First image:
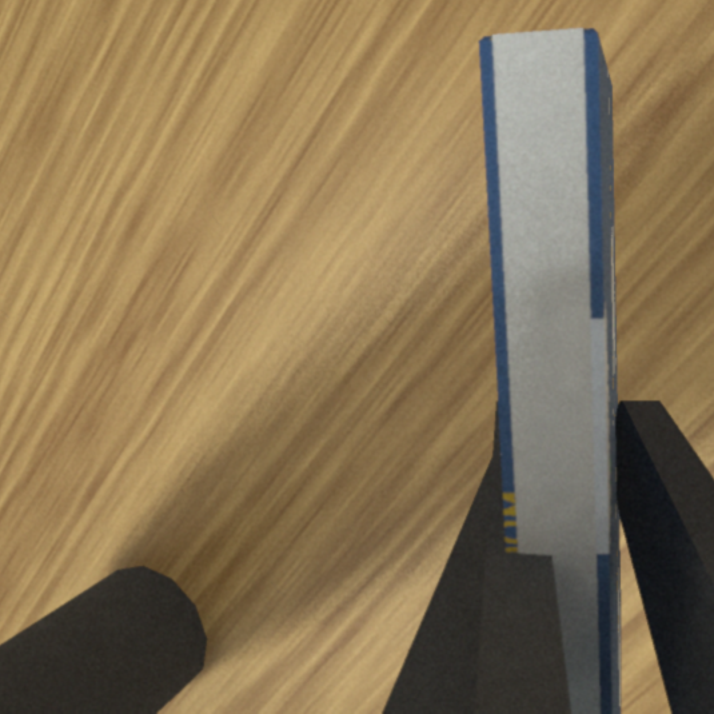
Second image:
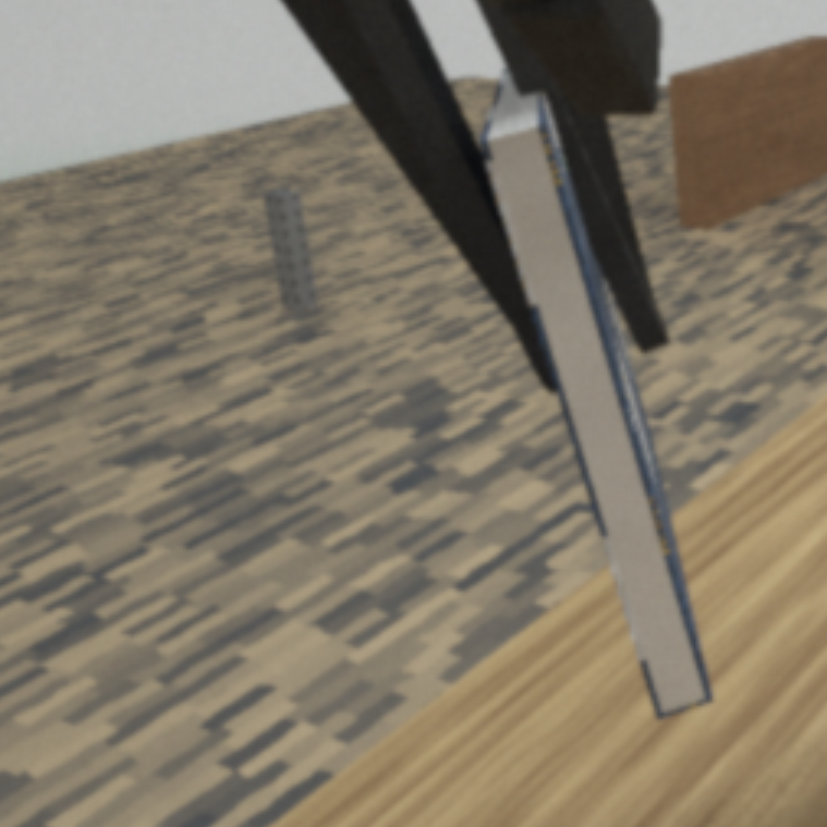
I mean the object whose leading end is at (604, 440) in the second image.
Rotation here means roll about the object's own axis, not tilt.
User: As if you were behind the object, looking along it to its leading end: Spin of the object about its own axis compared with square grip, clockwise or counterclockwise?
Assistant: Counterclockwise
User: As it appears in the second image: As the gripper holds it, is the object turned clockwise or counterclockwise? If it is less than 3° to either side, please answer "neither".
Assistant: Clockwise
